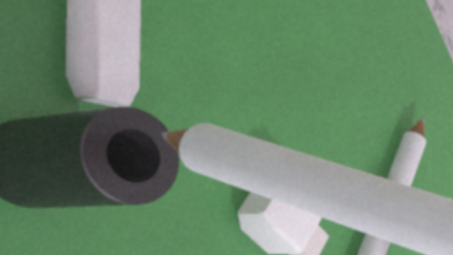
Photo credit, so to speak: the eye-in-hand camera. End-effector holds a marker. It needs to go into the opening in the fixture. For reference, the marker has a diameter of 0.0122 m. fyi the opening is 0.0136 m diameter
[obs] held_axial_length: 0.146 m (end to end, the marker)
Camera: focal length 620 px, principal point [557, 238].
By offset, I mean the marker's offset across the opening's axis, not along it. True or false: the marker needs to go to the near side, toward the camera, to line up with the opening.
True
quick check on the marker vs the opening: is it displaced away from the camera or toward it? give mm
away from the camera, 3.8 mm
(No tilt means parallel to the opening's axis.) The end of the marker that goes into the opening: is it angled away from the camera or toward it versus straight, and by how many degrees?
Away from the camera, 4°
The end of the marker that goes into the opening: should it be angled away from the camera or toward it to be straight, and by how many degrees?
Toward the camera, 4°
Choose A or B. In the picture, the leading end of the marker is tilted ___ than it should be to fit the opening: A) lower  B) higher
B
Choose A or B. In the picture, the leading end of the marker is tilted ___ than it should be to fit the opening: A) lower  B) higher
B
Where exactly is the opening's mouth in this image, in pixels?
[134, 156]
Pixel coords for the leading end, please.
[163, 134]
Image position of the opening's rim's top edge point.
[128, 128]
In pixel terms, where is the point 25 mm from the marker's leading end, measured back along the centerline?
[232, 157]
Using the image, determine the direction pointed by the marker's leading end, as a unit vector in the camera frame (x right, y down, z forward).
[-0.89, -0.28, 0.37]
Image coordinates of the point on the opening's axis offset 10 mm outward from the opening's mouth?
[161, 153]
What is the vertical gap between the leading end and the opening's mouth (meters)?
0.0070
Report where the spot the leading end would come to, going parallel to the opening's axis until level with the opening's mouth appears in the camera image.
[145, 136]
